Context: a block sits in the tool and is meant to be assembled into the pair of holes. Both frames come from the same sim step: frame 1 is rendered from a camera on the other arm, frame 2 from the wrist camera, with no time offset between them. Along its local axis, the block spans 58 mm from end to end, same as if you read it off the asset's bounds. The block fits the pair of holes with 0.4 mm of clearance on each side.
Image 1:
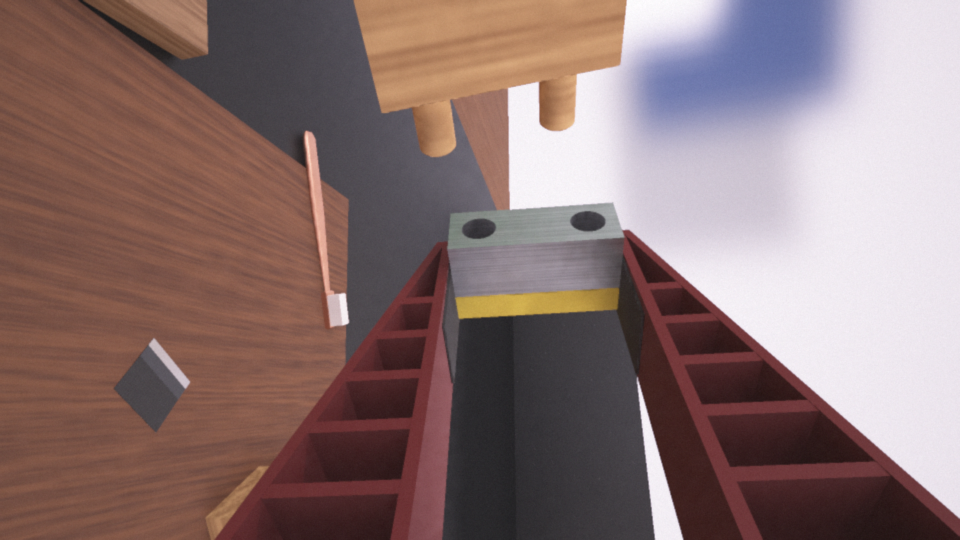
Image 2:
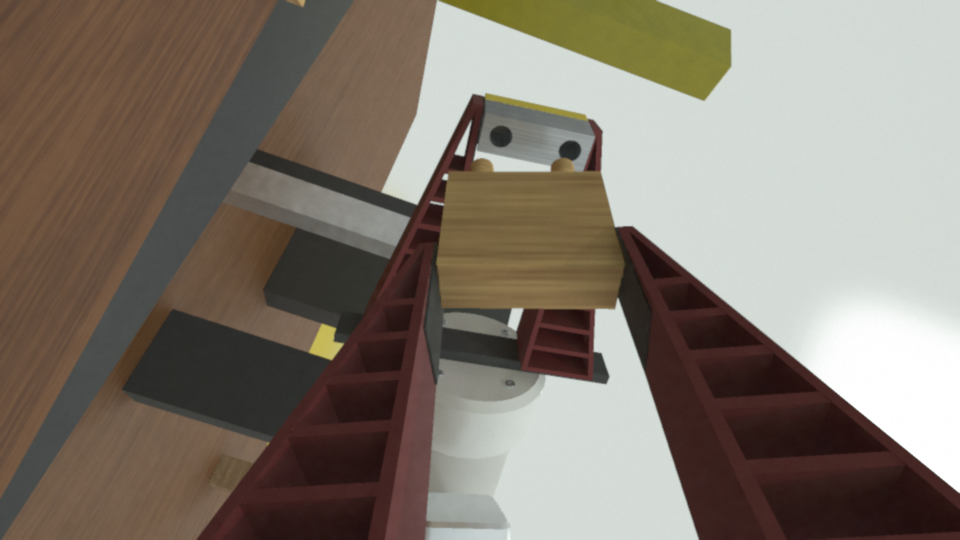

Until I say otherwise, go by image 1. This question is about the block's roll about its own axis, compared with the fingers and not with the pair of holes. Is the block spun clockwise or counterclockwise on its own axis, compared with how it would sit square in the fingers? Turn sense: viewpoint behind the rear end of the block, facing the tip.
Clockwise
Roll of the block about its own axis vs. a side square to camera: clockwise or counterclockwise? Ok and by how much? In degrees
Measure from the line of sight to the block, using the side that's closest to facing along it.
Counterclockwise, 12 degrees
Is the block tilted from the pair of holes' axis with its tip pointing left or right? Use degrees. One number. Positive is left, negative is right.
0
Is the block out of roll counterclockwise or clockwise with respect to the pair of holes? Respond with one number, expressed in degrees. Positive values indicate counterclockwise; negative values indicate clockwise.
+13
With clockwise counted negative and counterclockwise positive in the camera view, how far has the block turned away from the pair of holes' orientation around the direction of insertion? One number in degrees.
+13°
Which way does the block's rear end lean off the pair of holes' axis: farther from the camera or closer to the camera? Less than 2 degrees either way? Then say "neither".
Closer
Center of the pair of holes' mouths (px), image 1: x=533, y=224
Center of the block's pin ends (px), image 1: x=498, y=135
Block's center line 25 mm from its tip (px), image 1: x=489, y=18
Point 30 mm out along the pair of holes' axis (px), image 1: x=529, y=108
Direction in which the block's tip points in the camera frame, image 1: [0.09, 0.68, 0.73]
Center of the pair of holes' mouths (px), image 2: x=535, y=143
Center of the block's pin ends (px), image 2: x=521, y=167
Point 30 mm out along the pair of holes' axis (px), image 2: x=542, y=179
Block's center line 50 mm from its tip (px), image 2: x=527, y=267
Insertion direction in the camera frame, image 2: [0.00, -0.58, 0.81]
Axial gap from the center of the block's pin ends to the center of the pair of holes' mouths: 24.2 mm
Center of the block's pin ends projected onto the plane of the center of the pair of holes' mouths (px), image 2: x=518, y=139
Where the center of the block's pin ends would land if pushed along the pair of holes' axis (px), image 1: x=505, y=225
